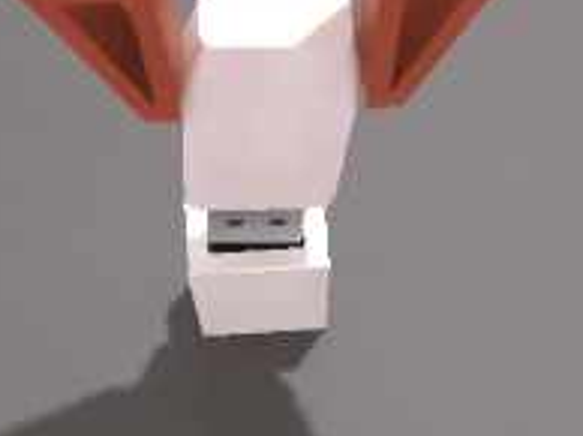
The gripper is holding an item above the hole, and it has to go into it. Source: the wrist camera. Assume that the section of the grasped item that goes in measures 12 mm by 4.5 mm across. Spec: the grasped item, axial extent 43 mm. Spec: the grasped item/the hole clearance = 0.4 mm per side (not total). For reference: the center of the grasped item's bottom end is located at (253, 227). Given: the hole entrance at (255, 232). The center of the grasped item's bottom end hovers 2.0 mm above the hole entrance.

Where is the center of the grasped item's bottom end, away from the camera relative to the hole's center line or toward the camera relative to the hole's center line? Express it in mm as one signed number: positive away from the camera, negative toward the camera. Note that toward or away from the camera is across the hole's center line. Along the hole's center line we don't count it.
-0.1
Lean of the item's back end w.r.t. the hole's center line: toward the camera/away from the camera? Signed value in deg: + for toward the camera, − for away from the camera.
-1
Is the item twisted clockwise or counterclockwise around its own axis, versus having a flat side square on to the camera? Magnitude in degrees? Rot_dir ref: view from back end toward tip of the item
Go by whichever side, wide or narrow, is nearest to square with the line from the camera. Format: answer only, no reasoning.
Counterclockwise, 8 degrees
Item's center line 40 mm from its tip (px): (274, 37)
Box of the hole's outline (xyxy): [206, 211, 306, 254]
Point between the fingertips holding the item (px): (271, 80)
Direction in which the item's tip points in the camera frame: [-0.04, 0.41, 0.91]
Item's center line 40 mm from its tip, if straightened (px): (233, 48)
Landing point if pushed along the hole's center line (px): (253, 233)
